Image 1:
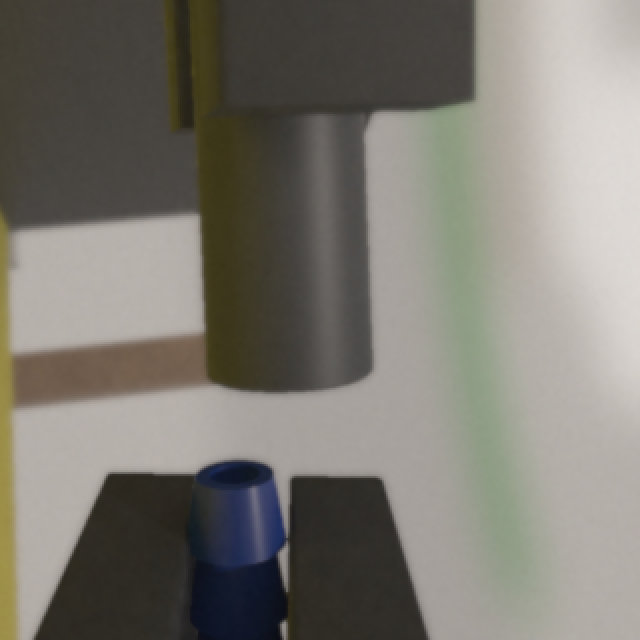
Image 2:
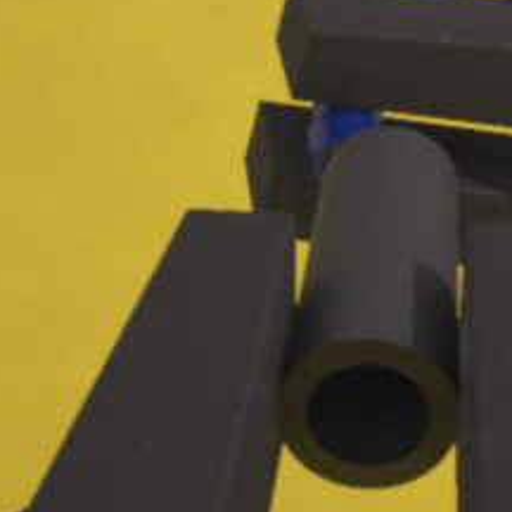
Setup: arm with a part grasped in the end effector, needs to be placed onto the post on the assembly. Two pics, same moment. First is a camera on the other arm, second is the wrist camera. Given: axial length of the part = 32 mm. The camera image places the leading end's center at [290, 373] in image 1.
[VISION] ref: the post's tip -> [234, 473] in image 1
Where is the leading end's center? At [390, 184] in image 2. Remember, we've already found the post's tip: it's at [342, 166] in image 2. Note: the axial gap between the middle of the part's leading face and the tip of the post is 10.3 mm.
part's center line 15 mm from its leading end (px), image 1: [282, 195]
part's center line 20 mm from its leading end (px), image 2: [378, 310]
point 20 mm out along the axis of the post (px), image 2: [333, 275]
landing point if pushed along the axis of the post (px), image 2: [390, 135]
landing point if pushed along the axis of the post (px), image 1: [293, 491]
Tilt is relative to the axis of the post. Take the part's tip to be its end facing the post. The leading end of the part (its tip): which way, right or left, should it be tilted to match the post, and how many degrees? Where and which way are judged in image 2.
Left, 2.9°
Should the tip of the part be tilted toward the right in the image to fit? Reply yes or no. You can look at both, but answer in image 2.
no
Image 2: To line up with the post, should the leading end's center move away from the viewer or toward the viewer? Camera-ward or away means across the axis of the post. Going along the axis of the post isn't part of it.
away
